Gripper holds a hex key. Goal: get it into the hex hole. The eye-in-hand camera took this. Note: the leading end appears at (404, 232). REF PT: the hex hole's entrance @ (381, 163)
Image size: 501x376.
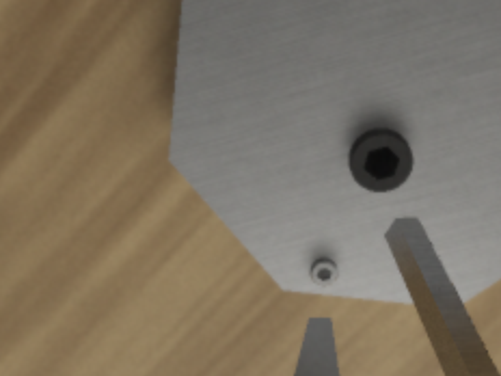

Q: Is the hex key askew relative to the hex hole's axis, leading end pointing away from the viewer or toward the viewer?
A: toward
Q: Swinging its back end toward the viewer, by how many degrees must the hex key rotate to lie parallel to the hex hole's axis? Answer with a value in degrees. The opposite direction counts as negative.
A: 7.2
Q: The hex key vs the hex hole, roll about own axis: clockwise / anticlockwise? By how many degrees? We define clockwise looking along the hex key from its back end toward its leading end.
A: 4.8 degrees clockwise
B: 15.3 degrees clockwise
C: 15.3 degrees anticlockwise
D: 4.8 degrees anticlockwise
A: B
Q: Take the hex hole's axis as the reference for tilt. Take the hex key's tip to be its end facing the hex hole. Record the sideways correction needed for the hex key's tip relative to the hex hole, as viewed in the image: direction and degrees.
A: Right, 3.8°
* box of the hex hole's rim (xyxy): [364, 146, 399, 180]
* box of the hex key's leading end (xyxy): [387, 218, 421, 247]
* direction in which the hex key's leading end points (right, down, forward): [-0.11, -0.45, 0.89]
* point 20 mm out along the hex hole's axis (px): (394, 202)
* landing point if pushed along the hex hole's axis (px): (380, 160)
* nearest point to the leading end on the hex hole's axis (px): (406, 236)
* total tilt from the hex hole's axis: 8.1 degrees
